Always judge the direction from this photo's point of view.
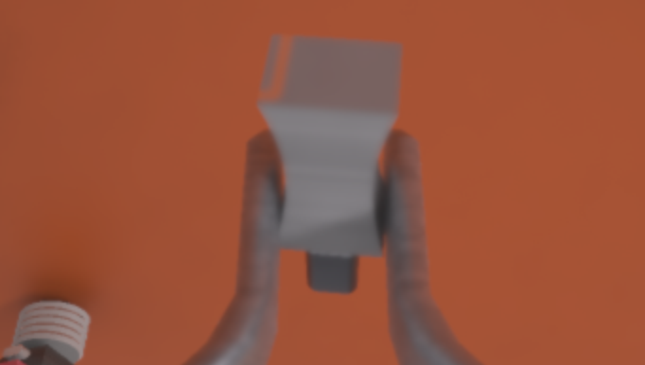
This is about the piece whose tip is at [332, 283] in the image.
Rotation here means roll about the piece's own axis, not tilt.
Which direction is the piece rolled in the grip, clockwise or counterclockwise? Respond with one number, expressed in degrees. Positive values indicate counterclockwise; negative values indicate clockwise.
-6

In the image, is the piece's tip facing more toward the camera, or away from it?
away
